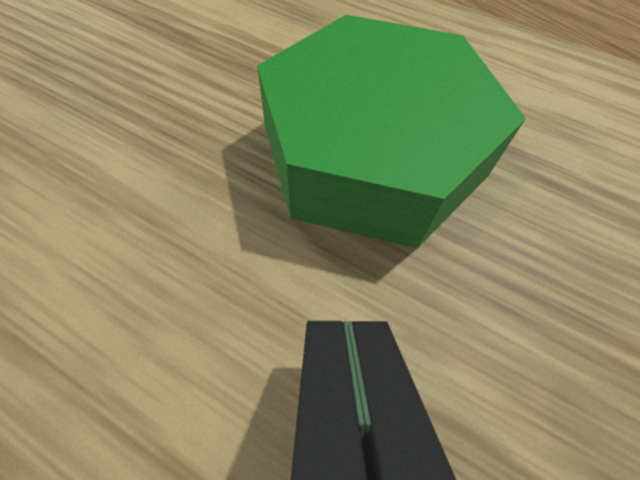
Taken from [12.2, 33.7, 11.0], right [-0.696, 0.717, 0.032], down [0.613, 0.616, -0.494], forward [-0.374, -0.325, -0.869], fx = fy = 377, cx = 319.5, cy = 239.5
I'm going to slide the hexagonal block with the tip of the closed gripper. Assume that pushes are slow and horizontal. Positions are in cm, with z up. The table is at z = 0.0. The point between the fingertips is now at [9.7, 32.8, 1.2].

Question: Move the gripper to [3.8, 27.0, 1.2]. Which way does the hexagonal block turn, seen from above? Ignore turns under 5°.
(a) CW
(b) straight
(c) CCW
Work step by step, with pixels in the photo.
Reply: The push goes from [346, 346] to [337, 120].
In the photo, it goes mostly up.
The center of mass is at [379, 124]. Projected to the push's height, it's at [378, 129].
The push's line passes left of the center of mass.
Pushing up, left of the center of mass, turns it clockwise.
Answer: a
